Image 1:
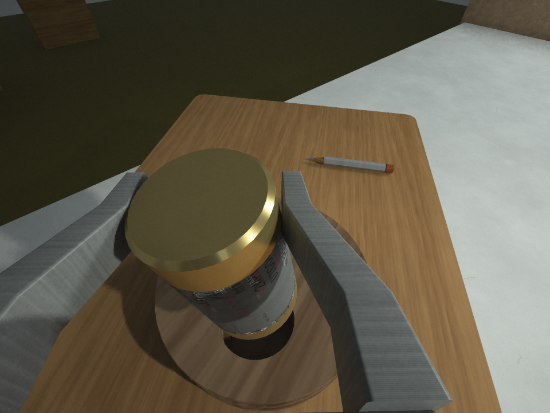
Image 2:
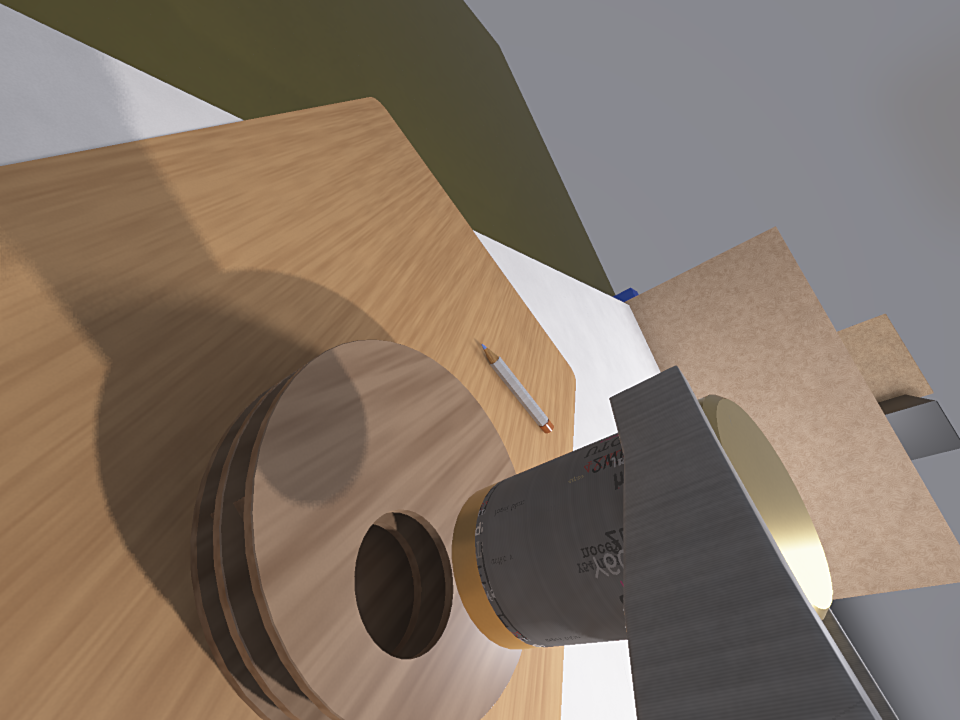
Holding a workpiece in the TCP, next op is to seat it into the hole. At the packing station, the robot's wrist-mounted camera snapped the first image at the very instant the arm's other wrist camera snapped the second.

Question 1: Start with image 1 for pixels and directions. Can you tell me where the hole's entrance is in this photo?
(256, 317)
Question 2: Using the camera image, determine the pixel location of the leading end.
(253, 292)
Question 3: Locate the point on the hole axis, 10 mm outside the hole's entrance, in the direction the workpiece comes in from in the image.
(256, 312)
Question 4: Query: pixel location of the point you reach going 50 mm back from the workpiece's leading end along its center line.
(227, 248)
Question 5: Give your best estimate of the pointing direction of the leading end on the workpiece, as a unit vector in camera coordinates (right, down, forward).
[0.15, 0.61, 0.78]
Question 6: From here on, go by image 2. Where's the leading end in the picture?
(505, 562)
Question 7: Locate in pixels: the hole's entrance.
(408, 578)
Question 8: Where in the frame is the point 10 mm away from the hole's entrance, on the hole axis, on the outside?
(428, 573)
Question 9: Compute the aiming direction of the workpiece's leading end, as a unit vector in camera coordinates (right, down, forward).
[-0.67, 0.45, 0.59]
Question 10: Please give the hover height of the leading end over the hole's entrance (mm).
45.4 mm
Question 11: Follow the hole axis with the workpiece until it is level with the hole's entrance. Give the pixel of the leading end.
(407, 585)
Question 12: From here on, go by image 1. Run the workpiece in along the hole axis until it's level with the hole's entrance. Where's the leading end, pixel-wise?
(256, 321)
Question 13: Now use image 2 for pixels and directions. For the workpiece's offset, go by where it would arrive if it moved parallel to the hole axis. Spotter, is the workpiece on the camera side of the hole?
Yes
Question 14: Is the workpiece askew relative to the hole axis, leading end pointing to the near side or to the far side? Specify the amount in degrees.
Far side, 9.8°
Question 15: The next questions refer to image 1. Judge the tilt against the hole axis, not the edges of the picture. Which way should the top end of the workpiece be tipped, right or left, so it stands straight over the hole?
It should be tipped right.
